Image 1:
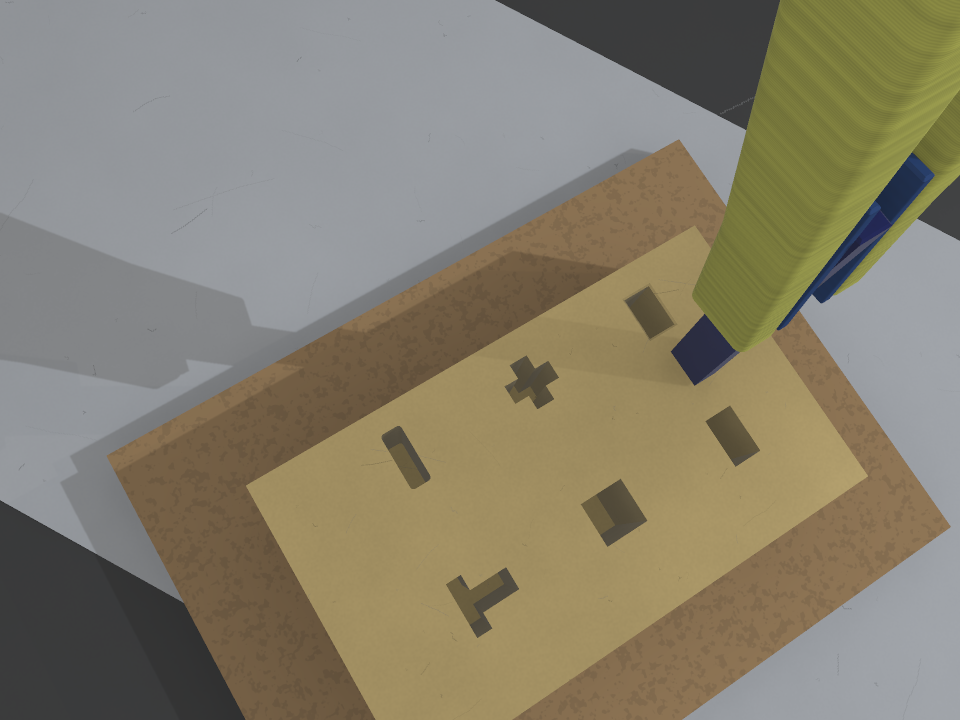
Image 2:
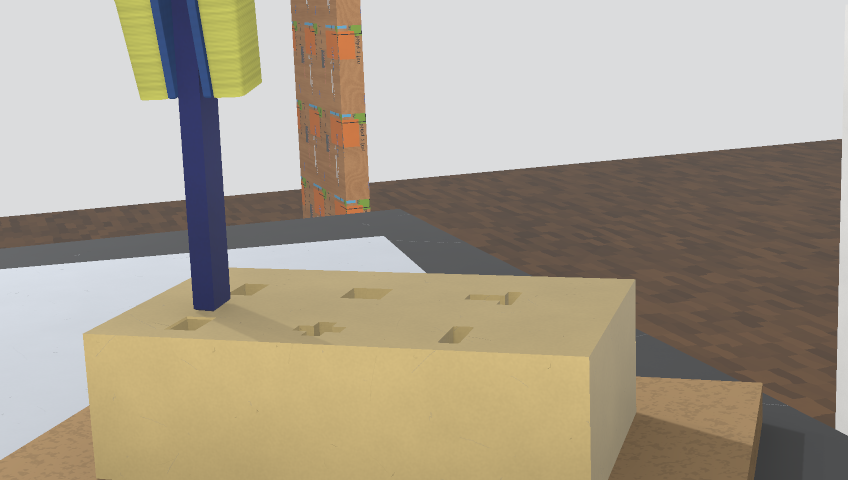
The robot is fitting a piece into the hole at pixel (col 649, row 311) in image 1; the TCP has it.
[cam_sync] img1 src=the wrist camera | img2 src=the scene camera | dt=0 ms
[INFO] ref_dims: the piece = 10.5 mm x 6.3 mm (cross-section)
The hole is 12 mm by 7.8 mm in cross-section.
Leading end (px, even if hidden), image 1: (691, 362)
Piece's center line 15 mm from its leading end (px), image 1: (708, 346)
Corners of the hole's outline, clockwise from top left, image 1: (624, 299), (649, 285), (675, 323), (650, 338)
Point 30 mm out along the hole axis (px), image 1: (687, 273)
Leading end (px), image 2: (212, 305)
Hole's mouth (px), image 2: (190, 323)
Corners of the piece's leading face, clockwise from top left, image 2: (196, 310), (211, 299), (228, 300), (213, 311)
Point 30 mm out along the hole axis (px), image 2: (181, 211)
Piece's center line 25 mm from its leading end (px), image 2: (206, 217)
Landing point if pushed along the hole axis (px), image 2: (212, 307)
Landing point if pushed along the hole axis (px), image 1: (691, 363)
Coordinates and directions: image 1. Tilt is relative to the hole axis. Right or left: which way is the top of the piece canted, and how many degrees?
Left, 3 degrees
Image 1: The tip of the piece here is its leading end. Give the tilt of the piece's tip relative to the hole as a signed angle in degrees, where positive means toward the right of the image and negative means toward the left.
+3°
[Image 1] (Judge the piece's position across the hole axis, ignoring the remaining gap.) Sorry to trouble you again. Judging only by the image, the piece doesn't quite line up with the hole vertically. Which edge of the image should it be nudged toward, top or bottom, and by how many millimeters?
Top, 13 mm
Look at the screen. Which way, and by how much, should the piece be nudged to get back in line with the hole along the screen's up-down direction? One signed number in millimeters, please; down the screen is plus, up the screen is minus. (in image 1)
-13 mm
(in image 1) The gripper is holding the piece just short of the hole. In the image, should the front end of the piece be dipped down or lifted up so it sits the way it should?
up
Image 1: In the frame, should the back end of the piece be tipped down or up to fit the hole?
down
